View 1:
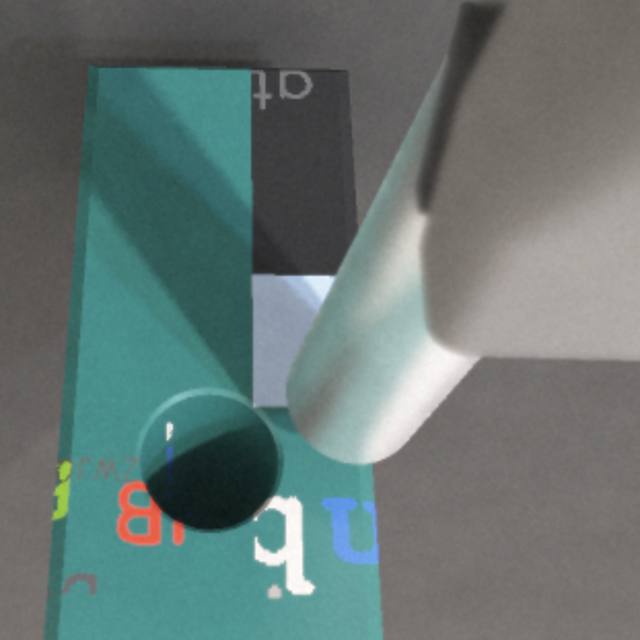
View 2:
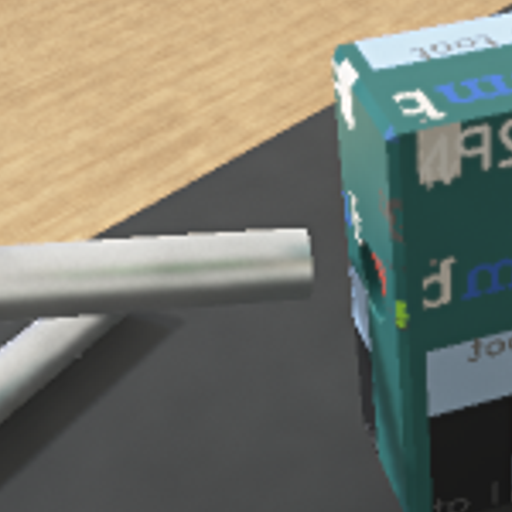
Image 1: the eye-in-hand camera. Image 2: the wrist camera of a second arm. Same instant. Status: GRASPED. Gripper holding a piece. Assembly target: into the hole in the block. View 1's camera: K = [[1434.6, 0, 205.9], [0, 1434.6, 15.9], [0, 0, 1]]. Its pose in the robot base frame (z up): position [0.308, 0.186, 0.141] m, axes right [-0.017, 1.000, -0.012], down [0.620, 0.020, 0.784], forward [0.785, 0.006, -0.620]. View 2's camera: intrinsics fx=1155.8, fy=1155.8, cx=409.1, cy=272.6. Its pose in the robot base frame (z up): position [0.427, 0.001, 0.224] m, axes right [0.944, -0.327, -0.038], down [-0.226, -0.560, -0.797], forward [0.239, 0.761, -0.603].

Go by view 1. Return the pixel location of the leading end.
(353, 394)
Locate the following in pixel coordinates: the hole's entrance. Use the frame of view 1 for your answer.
(209, 458)
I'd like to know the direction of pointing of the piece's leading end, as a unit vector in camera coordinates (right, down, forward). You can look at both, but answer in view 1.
[-0.10, 0.50, 0.86]
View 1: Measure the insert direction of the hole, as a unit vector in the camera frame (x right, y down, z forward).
[-0.02, 0.62, 0.78]
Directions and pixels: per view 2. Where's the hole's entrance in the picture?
(371, 281)
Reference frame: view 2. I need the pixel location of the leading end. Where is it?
(305, 263)
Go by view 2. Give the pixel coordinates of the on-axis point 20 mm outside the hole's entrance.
(279, 303)
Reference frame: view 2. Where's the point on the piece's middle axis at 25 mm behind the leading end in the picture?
(192, 271)
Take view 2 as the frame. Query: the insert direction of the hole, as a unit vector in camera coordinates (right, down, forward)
[0.94, -0.23, 0.24]
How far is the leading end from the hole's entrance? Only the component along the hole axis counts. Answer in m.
0.0103 m
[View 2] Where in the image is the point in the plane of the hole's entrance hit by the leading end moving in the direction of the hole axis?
(350, 253)
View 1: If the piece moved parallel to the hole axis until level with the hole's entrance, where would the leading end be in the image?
(345, 429)
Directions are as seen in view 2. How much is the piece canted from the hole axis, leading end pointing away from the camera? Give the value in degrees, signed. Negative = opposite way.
1
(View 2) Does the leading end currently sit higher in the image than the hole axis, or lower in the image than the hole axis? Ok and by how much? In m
0.0070 m higher
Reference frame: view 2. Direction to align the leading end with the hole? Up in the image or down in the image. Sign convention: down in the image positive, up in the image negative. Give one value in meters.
0.0070
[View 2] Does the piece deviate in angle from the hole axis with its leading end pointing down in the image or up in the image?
down
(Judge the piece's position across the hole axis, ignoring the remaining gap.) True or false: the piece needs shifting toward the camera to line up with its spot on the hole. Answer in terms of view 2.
True
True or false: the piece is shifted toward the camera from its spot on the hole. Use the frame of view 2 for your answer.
False
